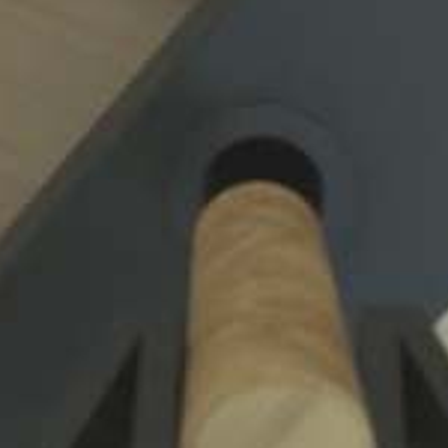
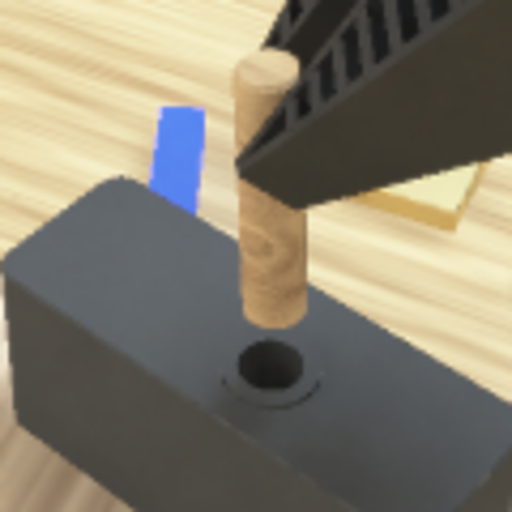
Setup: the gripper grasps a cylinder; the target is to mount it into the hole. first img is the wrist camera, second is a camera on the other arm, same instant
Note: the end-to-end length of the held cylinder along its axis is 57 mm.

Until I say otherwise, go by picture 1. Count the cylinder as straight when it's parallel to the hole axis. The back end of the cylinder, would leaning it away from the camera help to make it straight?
Yes
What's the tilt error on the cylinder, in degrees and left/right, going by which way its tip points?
2° left
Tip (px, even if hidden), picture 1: (257, 243)
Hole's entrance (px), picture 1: (262, 196)
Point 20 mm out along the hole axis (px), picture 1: (259, 252)
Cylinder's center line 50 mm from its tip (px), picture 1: (275, 427)
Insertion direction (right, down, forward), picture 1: [-0.01, -0.22, 0.97]
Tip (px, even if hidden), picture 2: (275, 309)
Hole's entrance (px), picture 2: (270, 365)
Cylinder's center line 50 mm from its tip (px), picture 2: (269, 98)
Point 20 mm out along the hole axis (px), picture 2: (273, 292)
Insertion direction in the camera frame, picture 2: [0.00, 0.81, 0.59]
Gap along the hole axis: 16 mm
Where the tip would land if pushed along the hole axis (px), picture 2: (272, 365)
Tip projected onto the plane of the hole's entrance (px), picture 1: (260, 199)
